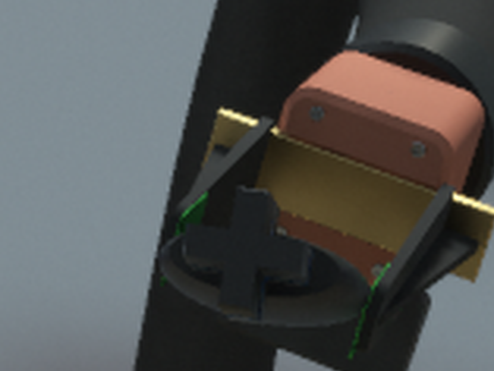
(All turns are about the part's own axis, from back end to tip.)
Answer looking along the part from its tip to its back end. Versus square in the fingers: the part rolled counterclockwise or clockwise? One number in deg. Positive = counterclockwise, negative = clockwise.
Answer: +13
